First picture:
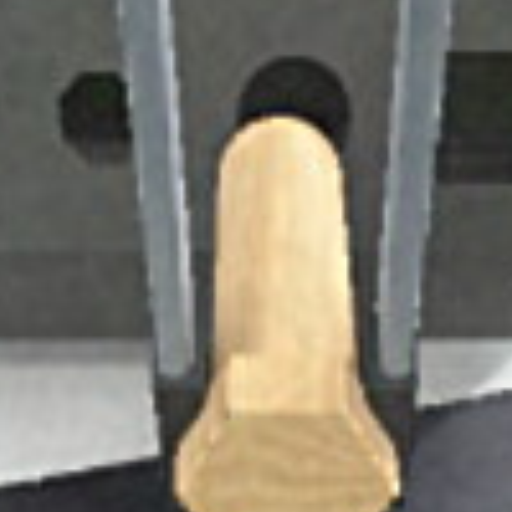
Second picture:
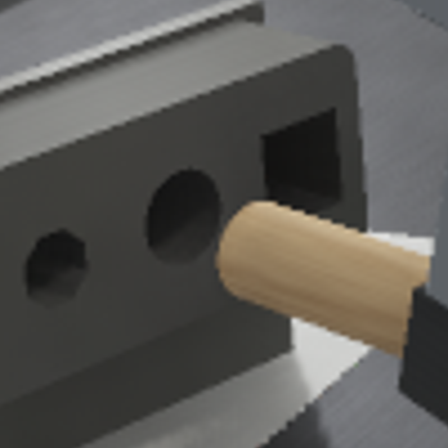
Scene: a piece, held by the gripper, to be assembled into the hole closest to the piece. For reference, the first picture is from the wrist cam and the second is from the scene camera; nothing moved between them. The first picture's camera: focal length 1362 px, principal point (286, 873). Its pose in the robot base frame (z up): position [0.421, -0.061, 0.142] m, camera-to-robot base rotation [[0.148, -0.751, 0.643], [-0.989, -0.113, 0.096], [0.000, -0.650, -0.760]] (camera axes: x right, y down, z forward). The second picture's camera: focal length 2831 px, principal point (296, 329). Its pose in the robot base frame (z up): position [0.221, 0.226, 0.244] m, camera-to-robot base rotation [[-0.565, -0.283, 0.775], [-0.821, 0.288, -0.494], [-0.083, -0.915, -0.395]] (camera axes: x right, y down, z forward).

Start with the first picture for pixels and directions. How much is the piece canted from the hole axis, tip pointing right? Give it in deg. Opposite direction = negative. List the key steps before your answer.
Tip at (279, 182)
50 mm back along its center line: (284, 362)
If it were straight, that would be at (278, 349)
The difference has a component of 5.7 px right
At about 7.78 px/mm, that's 5.7 / 7.78 = 0.7 mm
Its rear end leans asin(0.7 / 50) = 1° that way, so its tip points left
Answer: -1
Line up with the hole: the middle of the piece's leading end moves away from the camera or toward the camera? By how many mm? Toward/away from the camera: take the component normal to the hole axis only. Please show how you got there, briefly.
The first picture: tip at (279, 182), hole at (294, 119)
The second picture: tip at (254, 249), hole at (183, 217)
Let g be the gap along the axis, d the offset away from the first picture's camera, and s the offset to the right in the first picture
s ≈ -2.3 mm
In the first picture it looks 8.3 mm out along the axis: 0.35 g + 0.94 d + 0.01 s = 8.3
In the second picture it looks 14.2 mm out along the axis: 0.69 g + 0.38 d + 0.62 s = 14.2
Solving: g = 22.4 mm, d = 0.5 mm
Answer: 0.5 mm toward
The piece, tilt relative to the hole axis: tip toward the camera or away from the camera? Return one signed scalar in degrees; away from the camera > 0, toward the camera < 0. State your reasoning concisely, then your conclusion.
Tip at (279, 182)
50 mm back along its center line: (284, 362)
If it were straight, that would be at (278, 349)
The difference has a component of 12.6 px away from the camera
At about 7.3 px/mm, that's 12.6 / 7.3 = 1.7 mm
Its rear end leans asin(1.7 / 50) = 2° that way, so its tip points toward the camera
Answer: -2
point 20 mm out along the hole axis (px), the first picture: (294, 171)
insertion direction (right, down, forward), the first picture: [0.00, -0.76, 0.65]
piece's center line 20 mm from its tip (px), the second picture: (331, 277)
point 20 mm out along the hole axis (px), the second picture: (254, 240)
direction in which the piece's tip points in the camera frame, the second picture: [-0.69, -0.26, 0.67]
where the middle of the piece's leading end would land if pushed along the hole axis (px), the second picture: (174, 223)
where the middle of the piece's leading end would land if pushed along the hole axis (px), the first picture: (280, 122)
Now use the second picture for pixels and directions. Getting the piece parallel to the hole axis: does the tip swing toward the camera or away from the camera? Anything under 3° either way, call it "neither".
neither
